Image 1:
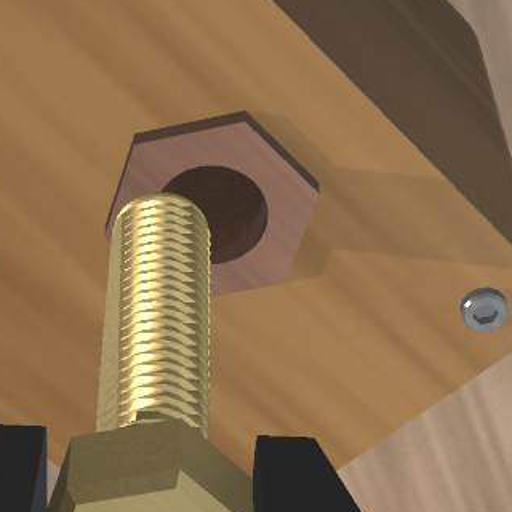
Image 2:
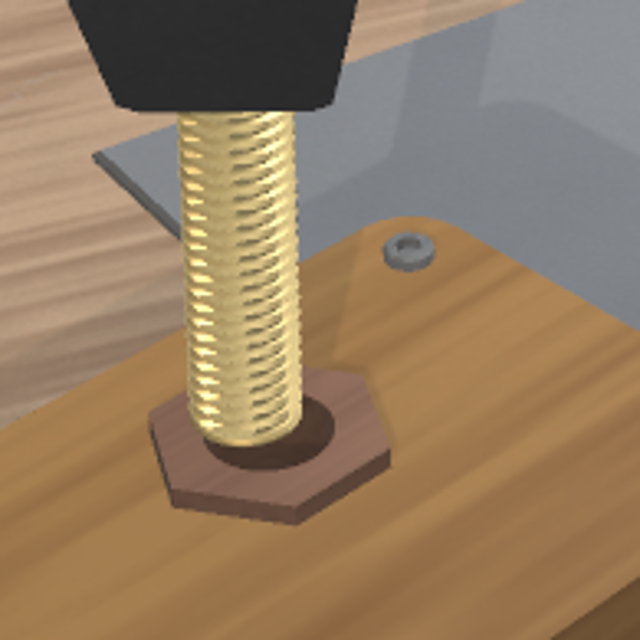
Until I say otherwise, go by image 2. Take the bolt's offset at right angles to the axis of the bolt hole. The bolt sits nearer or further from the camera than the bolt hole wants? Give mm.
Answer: Nearer, 3.9 mm.
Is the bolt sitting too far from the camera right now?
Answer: No
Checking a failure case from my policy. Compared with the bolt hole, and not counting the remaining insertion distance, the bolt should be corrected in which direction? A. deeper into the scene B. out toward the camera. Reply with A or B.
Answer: A
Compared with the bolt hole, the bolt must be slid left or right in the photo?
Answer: Right
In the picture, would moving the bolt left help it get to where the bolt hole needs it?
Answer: No
